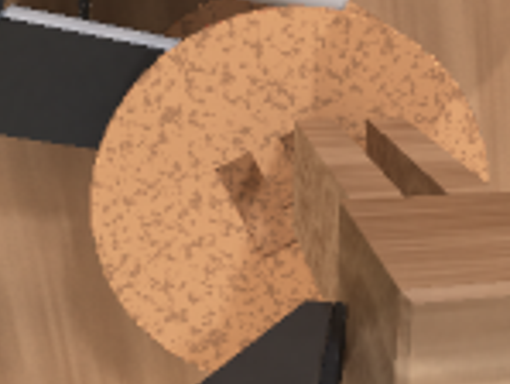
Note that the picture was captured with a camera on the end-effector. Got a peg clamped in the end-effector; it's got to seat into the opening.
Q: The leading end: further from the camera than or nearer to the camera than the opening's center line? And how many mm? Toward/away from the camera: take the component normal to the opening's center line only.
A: 2.1 mm nearer

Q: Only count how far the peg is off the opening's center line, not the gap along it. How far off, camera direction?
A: 2.1 mm too close to the camera.

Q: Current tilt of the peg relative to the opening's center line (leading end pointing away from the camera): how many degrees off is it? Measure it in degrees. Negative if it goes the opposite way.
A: 0

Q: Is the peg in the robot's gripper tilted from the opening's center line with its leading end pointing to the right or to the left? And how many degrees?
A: 4 degrees left

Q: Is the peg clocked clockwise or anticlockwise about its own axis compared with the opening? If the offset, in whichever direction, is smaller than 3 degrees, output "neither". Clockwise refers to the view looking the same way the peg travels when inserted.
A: Clockwise

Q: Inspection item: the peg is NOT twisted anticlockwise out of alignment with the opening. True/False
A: True

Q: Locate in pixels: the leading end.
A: [347, 171]

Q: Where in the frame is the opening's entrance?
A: [288, 190]

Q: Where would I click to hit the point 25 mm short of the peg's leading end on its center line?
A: [377, 210]

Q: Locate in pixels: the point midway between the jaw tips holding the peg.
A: [496, 341]

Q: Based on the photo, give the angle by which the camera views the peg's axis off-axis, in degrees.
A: 21

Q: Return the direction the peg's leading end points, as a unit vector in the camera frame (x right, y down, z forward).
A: [-0.29, -0.20, 0.94]

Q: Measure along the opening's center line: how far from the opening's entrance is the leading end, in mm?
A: 8.1 mm

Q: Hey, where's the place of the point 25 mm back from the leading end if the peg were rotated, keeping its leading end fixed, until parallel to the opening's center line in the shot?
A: [369, 213]

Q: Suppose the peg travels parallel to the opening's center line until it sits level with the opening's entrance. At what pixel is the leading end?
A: [341, 159]
